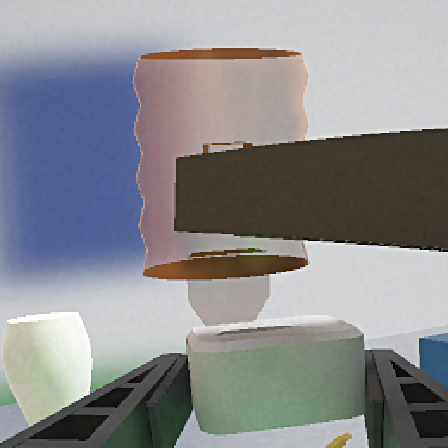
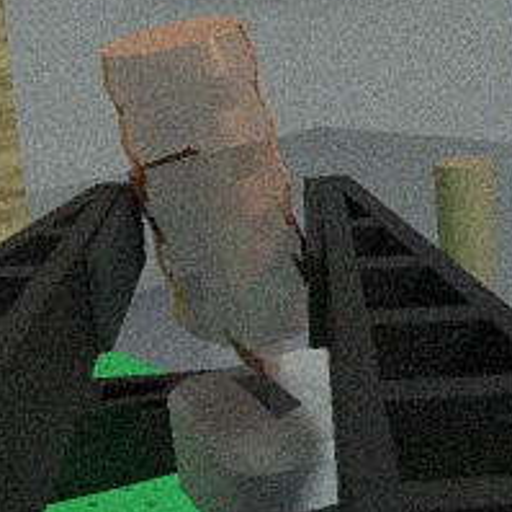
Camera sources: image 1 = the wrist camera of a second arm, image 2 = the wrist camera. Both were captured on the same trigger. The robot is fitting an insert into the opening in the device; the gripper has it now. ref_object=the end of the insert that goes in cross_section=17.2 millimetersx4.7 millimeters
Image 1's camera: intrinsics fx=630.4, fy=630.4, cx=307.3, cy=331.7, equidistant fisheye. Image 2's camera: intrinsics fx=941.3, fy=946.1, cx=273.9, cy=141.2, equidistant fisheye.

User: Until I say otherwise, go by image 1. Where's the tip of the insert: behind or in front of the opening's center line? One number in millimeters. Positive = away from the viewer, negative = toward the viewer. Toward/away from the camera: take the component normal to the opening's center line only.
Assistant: 1

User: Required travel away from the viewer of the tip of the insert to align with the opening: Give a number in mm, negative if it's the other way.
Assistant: -1

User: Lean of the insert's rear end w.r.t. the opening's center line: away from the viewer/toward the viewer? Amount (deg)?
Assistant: 11 deg toward

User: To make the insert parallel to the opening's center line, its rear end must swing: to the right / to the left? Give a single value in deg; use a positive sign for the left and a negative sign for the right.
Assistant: 2

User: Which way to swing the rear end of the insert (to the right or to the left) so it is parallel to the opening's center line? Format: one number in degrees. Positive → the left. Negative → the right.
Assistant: 2
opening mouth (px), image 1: (255, 329)
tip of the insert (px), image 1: (229, 322)
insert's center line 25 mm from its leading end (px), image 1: (224, 205)
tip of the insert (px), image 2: (262, 368)
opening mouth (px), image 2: (268, 392)
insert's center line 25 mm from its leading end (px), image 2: (222, 228)
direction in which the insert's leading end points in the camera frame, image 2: [0.24, 0.94, 0.26]
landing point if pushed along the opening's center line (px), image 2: (263, 378)
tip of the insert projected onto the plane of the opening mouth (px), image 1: (229, 331)
